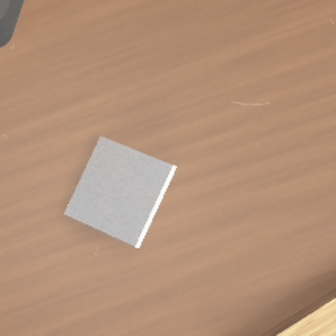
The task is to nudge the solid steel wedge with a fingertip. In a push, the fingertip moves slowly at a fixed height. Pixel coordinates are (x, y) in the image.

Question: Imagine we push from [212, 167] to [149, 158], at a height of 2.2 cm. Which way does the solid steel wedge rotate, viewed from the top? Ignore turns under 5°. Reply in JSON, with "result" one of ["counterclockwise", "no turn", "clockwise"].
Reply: {"result": "counterclockwise"}
